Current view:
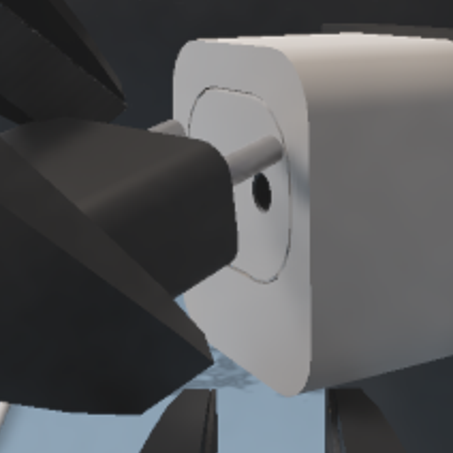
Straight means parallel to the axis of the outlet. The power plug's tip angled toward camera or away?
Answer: away

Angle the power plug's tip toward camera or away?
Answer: toward

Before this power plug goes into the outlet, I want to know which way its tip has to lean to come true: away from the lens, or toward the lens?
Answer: Toward the lens

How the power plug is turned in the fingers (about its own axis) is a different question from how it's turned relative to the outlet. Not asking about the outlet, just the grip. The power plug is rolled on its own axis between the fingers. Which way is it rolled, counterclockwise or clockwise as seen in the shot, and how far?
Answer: Counterclockwise, 27°

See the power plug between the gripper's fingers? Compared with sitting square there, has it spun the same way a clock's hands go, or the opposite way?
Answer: It has spun the opposite way to a clock's hands, by 27°.

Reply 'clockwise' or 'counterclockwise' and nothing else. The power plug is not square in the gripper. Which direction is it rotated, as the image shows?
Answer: counterclockwise

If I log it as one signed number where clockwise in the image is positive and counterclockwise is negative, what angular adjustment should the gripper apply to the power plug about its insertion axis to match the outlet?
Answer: -5°

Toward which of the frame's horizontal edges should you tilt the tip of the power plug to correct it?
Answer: Toward the bottom edge

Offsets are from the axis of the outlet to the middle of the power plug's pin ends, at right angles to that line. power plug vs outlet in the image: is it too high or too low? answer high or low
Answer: high

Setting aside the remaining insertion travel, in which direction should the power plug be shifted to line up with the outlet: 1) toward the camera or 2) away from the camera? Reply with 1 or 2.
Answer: 2

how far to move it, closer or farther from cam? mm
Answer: farther, 8 mm

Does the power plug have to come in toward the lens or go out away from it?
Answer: out
